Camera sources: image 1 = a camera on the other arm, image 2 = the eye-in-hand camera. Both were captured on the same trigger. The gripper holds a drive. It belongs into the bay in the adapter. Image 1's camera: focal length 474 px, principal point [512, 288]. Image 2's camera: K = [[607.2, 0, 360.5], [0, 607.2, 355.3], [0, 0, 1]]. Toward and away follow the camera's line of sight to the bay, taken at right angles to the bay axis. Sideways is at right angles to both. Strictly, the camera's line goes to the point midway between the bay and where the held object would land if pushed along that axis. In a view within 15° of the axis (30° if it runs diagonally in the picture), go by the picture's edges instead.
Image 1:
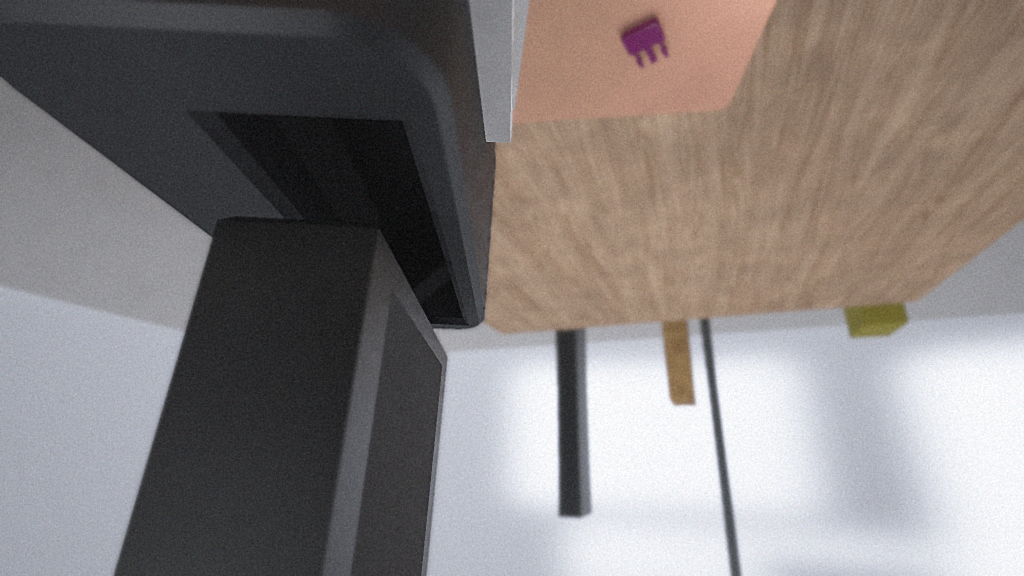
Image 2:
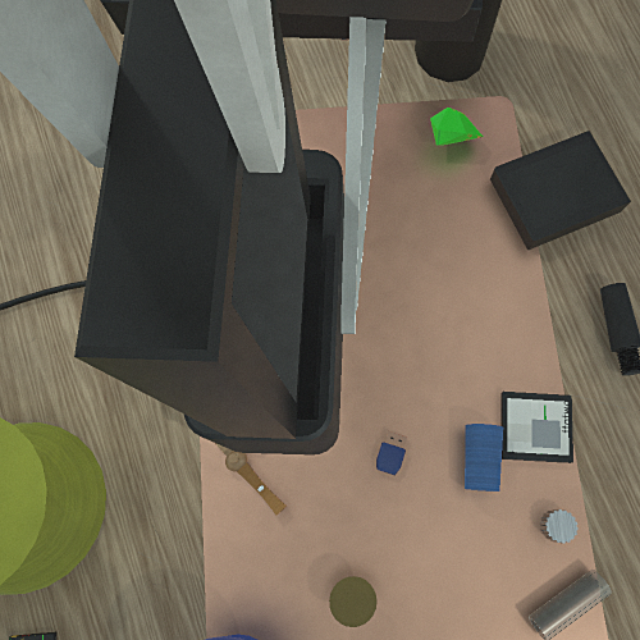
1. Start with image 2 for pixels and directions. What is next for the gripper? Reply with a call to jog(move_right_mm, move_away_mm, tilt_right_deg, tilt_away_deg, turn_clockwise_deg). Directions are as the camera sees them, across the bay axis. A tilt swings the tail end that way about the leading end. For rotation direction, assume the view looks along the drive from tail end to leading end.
jog(5.9, 5.8, 0, 0, 0)
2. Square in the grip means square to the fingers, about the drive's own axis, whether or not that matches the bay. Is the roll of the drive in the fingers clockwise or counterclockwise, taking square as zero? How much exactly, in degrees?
0°
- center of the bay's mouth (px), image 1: [388, 264]
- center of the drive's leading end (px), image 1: [378, 308]
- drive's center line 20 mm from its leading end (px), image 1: [360, 426]
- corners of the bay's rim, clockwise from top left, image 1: [208, 120], [399, 130], [462, 323], [383, 319]
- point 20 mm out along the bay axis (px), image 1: [369, 387]
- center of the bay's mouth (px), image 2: [286, 292]
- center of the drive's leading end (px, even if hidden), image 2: [271, 312]
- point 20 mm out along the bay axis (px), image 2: [276, 264]
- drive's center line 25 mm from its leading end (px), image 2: [255, 278]
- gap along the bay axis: 5.3 mm
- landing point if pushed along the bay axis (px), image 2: [274, 318]
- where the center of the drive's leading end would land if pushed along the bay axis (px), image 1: [382, 280]
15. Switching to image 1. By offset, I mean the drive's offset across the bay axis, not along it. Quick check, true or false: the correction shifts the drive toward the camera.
True
